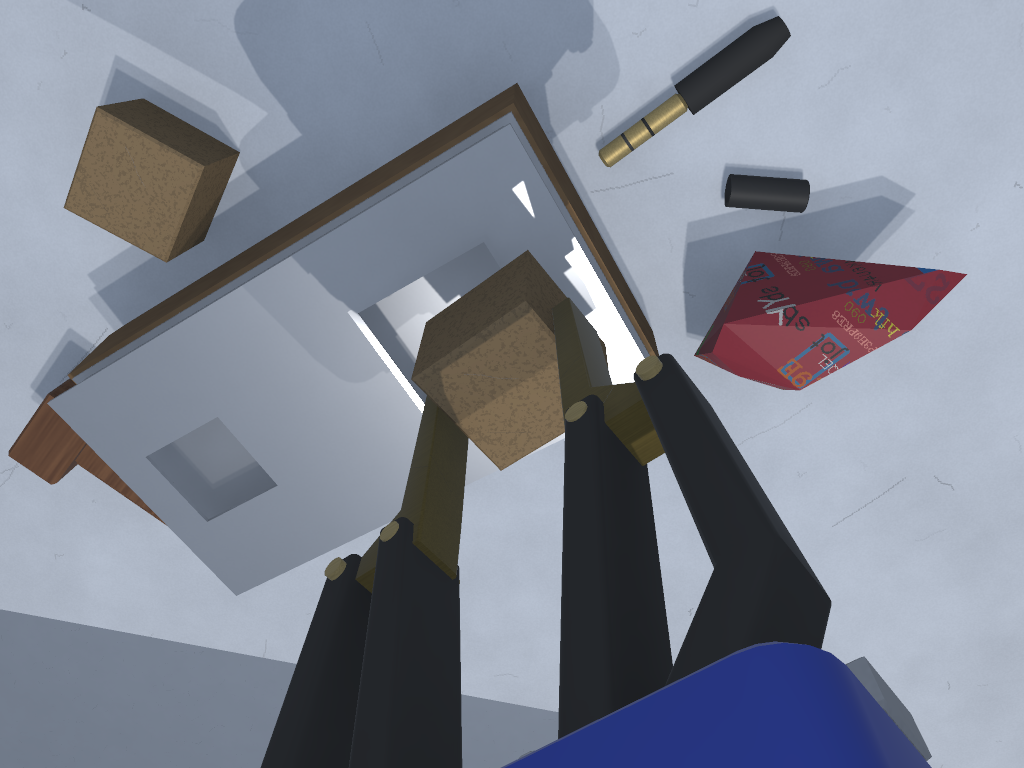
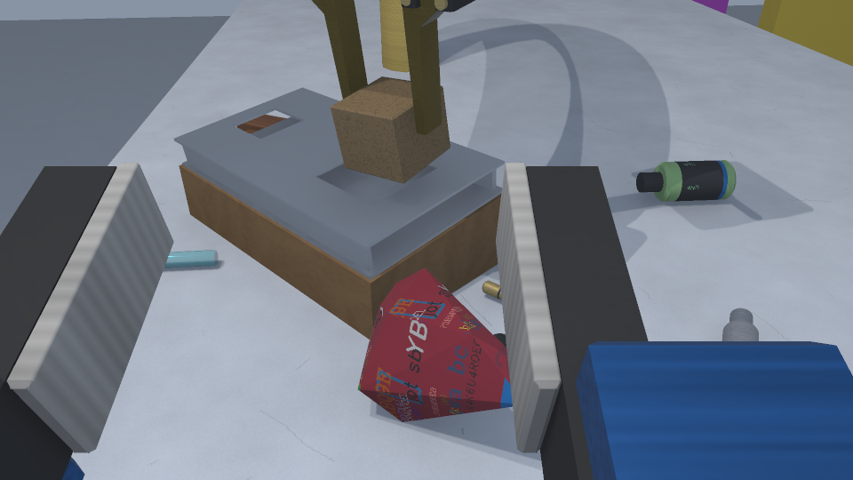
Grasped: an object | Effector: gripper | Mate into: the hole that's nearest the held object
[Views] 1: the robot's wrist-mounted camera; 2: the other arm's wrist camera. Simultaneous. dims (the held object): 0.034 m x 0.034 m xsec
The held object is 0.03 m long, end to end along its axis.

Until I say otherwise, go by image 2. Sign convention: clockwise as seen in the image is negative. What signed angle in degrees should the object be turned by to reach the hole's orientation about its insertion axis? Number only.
-7

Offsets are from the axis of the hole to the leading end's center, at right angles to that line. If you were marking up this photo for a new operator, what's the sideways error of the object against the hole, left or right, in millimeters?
Right, 10.8 mm

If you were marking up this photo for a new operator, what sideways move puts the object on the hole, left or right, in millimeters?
Left, 10.8 mm

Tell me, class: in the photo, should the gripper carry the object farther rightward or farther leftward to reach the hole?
It should carry it farther leftward.

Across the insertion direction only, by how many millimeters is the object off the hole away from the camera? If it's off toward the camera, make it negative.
-14.8 mm

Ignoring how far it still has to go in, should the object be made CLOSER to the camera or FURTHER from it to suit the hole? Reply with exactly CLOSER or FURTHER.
FURTHER

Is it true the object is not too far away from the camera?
Yes

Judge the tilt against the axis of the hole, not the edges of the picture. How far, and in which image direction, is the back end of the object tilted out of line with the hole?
4° to the left

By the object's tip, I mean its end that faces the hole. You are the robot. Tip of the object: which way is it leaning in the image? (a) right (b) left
a

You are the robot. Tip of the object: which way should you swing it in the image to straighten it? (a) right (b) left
b
